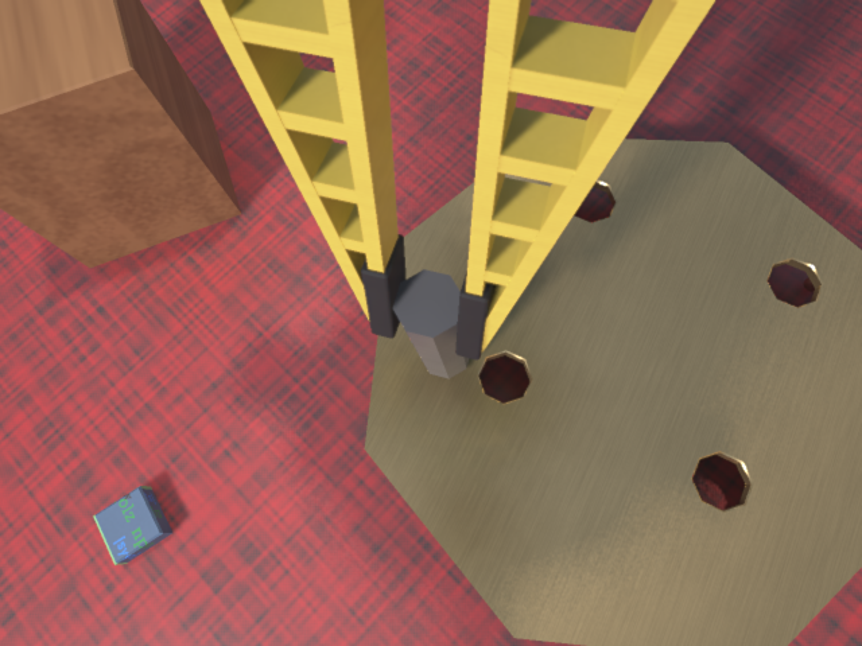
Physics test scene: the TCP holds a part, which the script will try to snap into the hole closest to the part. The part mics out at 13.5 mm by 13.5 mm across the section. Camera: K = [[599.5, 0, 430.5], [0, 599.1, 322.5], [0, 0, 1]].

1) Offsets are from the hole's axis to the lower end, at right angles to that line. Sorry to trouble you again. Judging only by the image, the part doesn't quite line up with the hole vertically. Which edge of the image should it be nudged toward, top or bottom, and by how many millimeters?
Bottom, 6.7 mm
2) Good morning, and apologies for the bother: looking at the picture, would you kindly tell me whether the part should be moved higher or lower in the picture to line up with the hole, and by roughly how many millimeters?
Lower, by 6.7 mm
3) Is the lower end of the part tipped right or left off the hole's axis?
Right
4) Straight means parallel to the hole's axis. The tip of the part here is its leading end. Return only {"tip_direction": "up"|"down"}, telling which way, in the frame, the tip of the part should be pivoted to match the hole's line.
{"tip_direction": "down"}
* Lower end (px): (445, 353)
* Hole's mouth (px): (504, 377)
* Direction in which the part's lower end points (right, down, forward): [0.09, 0.25, 0.96]
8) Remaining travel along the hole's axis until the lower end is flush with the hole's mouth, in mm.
Can't tell exactly when looking along the axis: roughly 0 to 13 mm. A look from the side would help.
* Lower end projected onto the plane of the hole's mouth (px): (446, 355)
